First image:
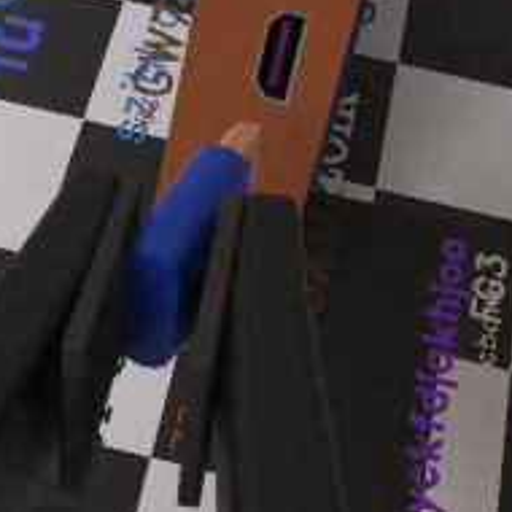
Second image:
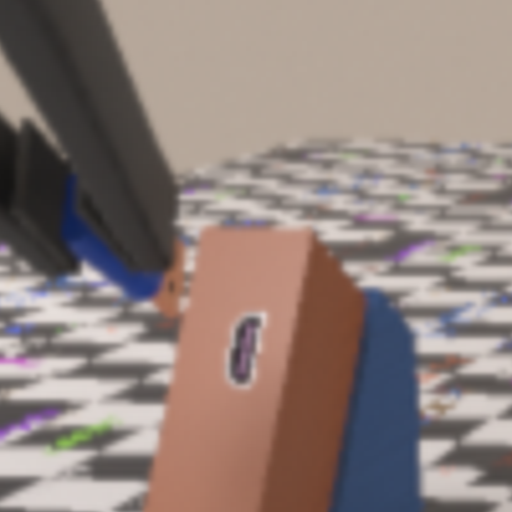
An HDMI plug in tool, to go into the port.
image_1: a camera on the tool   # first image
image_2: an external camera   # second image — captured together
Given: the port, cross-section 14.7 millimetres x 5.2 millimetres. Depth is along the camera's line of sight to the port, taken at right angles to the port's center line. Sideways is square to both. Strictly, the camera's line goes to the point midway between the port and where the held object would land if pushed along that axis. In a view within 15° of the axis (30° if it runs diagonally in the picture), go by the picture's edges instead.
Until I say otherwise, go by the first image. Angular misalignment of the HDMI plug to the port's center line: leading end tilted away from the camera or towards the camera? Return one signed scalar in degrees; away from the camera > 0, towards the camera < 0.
0
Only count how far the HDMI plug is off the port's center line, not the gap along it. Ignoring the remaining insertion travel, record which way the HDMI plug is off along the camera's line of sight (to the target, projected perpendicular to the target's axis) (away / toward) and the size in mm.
Away, 0.8 mm
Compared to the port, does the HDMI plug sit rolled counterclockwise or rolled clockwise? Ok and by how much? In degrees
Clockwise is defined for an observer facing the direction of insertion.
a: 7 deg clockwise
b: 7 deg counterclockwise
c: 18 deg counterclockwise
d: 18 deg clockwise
b
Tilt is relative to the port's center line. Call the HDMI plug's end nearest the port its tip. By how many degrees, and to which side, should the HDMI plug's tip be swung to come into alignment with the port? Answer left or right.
7 degrees, left
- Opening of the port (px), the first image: (279, 56)
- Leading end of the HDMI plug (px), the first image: (240, 169)
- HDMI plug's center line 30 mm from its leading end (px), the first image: (156, 299)
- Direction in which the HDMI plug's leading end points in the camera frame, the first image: [0.29, -0.36, 0.89]
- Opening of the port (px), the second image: (243, 349)
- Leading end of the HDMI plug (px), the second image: (174, 283)
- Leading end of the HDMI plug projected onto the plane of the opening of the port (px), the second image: (242, 352)
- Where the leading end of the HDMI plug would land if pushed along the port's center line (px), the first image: (277, 60)
